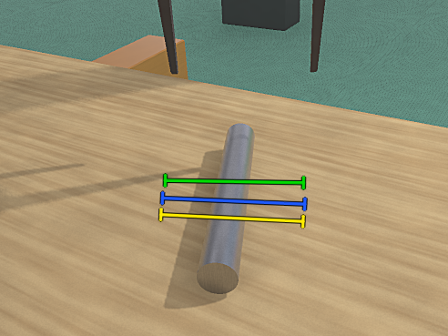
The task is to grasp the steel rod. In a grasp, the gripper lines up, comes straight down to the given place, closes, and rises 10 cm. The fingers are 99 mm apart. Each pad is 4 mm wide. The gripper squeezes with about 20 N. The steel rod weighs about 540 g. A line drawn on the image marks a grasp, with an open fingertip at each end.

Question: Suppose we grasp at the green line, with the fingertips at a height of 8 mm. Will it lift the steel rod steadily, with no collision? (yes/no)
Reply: yes
